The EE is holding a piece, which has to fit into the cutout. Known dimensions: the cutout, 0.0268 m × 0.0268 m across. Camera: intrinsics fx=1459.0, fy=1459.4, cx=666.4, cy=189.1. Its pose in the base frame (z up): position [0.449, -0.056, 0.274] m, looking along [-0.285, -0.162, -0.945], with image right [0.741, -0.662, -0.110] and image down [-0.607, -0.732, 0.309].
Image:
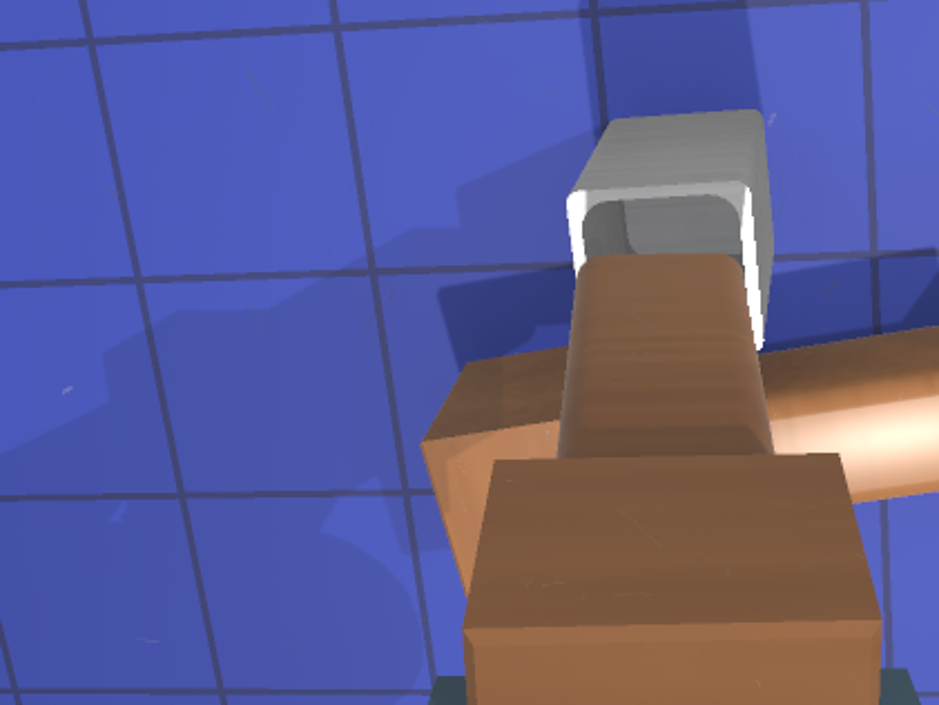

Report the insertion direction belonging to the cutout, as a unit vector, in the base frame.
[0.00, 0.00, -1.00]
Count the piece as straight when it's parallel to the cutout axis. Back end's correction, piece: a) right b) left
b
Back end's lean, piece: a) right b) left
a
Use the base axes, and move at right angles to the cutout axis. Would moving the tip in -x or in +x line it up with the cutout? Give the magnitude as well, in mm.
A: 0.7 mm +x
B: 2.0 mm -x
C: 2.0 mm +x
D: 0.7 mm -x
B
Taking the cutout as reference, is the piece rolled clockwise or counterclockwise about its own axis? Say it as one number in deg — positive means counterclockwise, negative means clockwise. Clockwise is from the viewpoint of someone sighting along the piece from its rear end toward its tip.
-5.2
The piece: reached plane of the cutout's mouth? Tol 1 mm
No
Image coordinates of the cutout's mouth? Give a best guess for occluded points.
x=665, y=272
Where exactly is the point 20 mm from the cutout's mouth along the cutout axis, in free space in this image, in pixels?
x=651, y=319
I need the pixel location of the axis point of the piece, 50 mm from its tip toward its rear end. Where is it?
x=666, y=505
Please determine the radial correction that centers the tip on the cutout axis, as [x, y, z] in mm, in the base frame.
[-2.0, 1.0, 0.0]
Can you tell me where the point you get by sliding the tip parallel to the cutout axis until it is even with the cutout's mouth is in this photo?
x=678, y=270
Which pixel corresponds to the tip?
x=660, y=331
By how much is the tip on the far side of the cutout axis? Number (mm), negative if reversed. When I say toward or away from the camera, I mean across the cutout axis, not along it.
-1.1
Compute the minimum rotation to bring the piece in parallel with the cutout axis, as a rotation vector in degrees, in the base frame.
[-5, -5, 0]
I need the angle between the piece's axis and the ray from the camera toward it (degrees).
24.5°
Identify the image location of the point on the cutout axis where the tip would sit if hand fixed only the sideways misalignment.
x=646, y=334
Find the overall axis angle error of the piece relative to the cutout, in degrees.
7.3°
